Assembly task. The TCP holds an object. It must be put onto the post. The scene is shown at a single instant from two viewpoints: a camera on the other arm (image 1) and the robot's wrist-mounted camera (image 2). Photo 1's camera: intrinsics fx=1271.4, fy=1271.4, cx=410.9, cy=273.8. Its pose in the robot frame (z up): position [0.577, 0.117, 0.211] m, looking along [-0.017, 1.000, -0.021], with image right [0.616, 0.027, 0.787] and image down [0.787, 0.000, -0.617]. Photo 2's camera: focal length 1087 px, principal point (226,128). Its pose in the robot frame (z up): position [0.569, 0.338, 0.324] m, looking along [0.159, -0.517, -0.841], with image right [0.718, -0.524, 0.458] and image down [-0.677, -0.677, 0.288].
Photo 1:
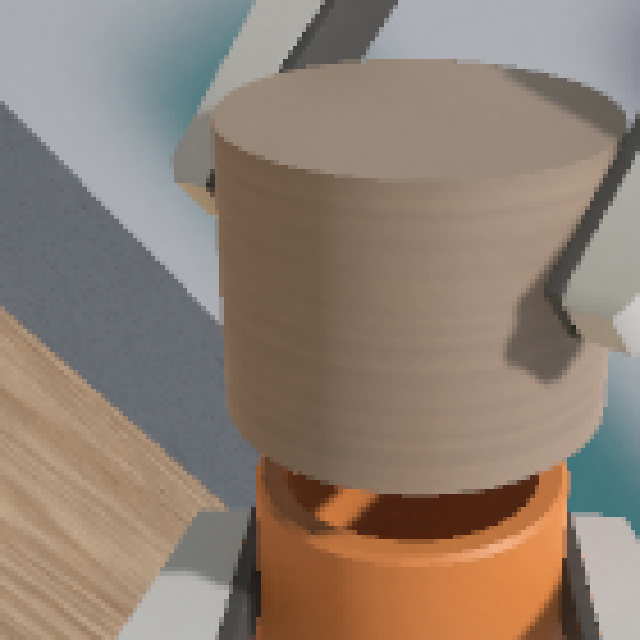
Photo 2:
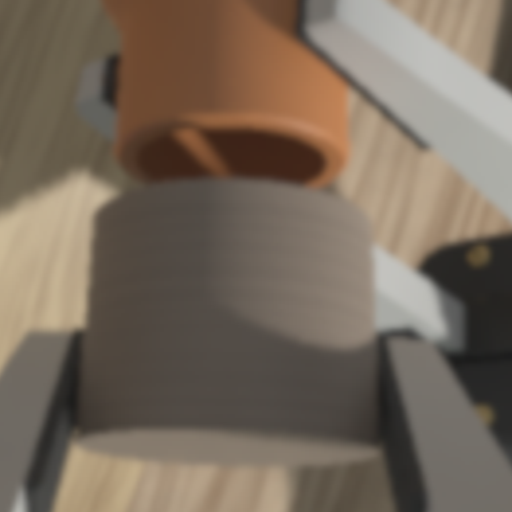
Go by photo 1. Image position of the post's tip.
(412,464)

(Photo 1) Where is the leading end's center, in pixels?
(415,391)

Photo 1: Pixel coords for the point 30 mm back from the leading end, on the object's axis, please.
(419,113)

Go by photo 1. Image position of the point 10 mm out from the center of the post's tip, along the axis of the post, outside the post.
(413,383)

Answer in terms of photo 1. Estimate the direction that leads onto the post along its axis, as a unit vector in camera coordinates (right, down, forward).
[-0.01, 0.91, 0.41]

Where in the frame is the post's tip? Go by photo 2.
(231,164)

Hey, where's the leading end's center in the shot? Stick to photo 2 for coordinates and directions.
(232,226)

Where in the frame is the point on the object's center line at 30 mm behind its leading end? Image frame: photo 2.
(226,448)

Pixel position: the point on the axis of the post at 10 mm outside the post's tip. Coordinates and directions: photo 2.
(229,231)

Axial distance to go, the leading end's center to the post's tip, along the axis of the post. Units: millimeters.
9.2 mm

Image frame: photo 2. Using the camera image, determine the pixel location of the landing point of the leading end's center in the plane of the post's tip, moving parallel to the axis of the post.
(233,164)

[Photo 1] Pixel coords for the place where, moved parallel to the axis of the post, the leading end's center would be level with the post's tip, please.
(414,466)

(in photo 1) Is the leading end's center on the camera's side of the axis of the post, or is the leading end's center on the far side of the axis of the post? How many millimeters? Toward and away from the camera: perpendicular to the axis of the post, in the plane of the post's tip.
camera's side, 0.4 mm

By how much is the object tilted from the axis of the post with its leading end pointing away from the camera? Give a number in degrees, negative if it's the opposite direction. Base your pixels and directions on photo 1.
0
